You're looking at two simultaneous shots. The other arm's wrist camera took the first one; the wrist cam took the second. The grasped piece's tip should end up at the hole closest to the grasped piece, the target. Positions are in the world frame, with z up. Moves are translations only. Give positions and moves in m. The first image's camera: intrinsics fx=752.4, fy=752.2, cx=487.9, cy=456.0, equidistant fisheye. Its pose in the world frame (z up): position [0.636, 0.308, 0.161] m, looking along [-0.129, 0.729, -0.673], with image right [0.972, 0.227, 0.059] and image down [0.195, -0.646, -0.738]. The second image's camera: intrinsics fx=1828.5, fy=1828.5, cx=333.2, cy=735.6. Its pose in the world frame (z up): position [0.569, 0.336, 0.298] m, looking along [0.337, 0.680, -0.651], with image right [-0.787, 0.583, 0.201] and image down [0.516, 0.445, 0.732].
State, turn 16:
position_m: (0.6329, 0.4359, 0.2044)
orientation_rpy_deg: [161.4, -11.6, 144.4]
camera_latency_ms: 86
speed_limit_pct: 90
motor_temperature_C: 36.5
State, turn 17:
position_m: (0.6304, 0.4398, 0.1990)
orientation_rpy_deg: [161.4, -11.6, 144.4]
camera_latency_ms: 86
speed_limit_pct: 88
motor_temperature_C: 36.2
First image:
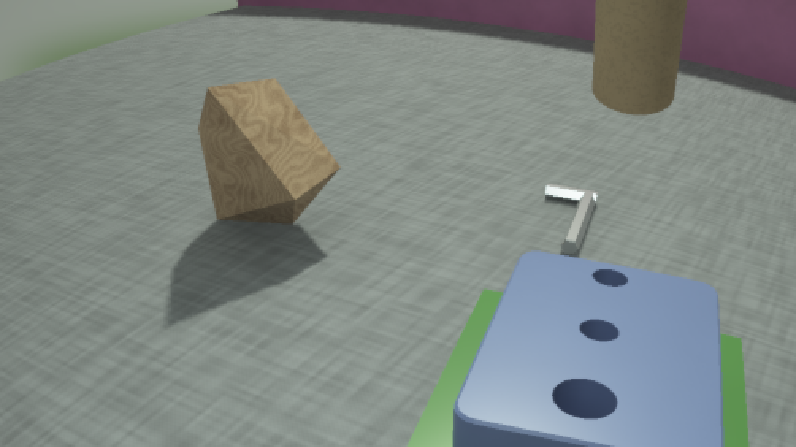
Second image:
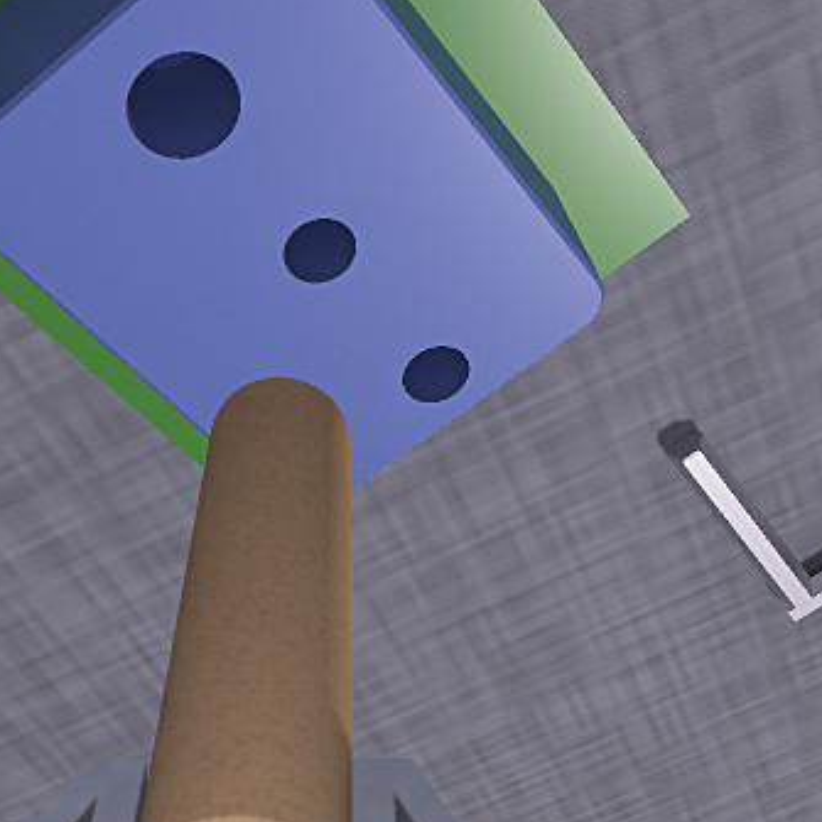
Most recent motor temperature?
36.2 C

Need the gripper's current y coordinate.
0.4398 m

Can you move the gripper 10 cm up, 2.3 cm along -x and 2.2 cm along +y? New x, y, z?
(0.6074, 0.4618, 0.2990)

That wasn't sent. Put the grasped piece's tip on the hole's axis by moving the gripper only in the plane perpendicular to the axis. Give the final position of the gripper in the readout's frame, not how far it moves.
(0.6306, 0.4407, 0.1990)
